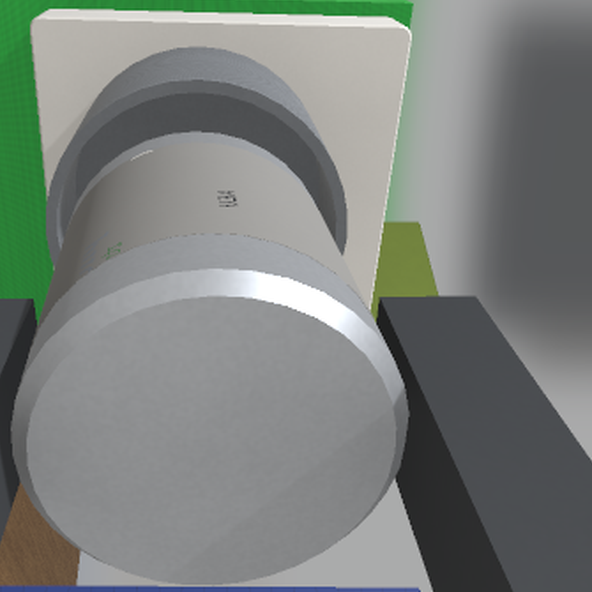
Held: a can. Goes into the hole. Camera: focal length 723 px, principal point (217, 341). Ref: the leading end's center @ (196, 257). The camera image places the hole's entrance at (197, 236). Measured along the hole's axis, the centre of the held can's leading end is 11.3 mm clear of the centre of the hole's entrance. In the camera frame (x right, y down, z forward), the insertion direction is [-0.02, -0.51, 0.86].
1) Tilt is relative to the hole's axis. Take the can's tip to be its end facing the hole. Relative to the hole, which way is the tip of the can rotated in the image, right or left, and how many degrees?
Left, 3 degrees
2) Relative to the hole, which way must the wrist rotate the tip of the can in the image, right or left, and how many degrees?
Right, 3 degrees
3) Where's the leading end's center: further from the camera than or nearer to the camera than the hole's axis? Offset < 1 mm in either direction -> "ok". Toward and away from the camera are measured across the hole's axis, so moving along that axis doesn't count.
ok
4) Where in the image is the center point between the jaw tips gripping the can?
(207, 343)
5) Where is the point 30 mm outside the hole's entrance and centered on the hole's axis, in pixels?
(195, 310)
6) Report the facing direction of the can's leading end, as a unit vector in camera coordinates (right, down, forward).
[-0.06, -0.51, 0.86]
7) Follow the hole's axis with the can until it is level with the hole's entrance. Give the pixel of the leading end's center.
(196, 232)
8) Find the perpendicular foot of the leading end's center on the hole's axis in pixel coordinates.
(196, 260)
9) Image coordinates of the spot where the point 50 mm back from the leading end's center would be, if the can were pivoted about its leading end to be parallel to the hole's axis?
(191, 430)
